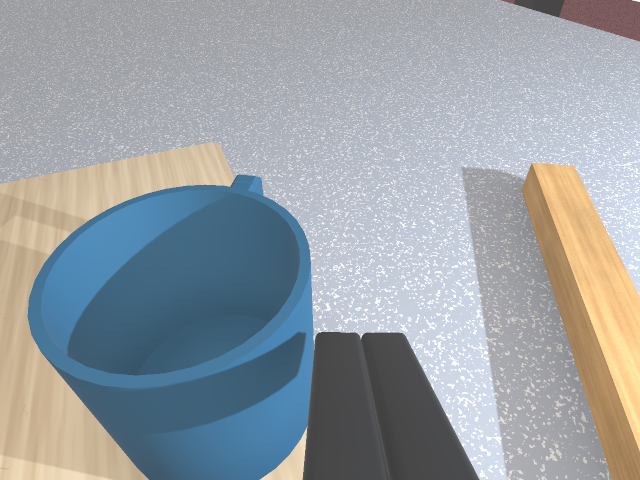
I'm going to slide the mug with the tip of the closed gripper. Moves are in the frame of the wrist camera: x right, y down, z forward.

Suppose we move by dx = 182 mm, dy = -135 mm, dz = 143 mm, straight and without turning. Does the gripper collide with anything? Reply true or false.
false

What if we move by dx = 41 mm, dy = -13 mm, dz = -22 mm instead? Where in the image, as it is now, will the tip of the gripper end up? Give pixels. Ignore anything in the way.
(527, 328)

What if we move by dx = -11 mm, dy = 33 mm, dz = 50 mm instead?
(323, 400)

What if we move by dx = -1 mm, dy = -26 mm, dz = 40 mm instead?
(347, 263)

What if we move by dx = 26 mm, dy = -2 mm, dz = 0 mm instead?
(443, 348)

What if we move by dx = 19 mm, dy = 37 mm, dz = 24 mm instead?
(406, 437)

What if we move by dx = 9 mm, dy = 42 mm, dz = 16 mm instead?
(382, 462)

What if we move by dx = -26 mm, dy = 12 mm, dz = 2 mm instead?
(275, 390)
